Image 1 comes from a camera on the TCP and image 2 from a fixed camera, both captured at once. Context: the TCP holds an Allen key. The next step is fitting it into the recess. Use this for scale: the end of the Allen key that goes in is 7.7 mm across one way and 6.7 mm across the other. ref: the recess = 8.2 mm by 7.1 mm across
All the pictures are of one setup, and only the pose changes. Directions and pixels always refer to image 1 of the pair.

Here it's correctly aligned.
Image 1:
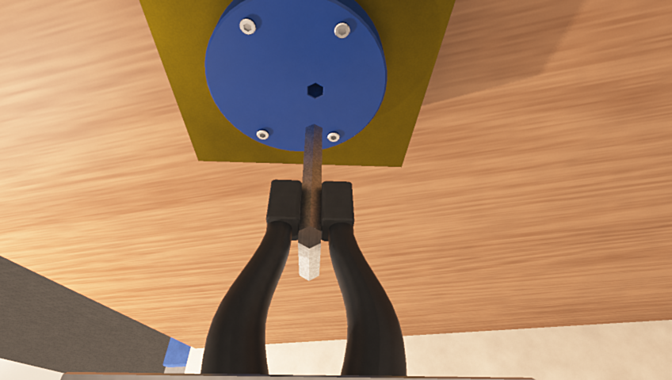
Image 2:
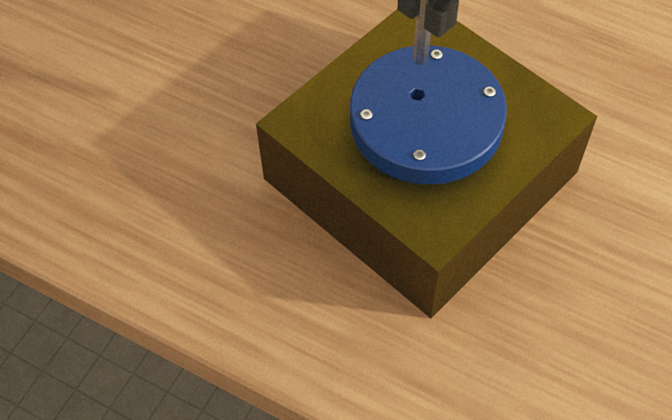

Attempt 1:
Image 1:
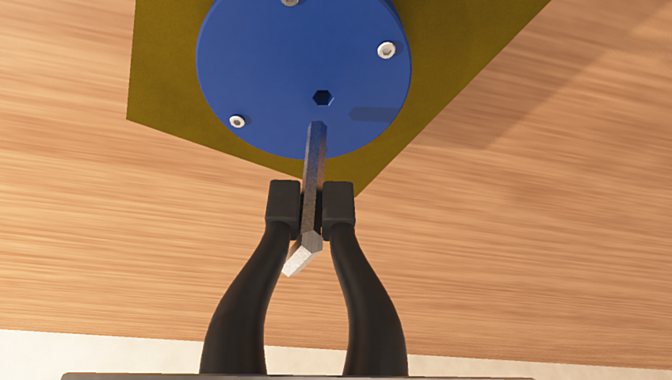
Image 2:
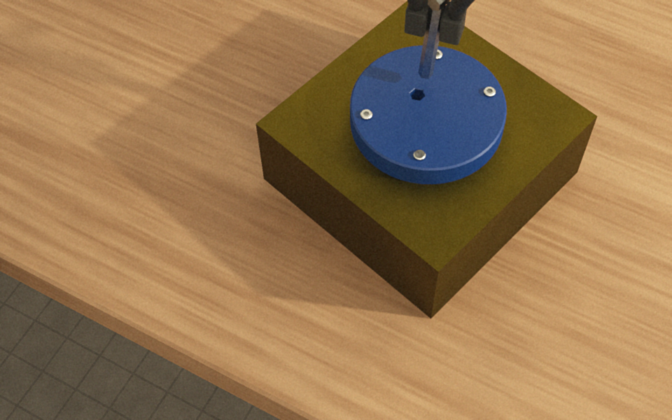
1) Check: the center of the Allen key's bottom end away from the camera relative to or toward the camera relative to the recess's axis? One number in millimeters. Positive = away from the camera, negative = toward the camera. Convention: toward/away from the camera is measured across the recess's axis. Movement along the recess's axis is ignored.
7.2

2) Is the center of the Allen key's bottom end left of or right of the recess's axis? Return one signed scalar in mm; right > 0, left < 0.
-1.9
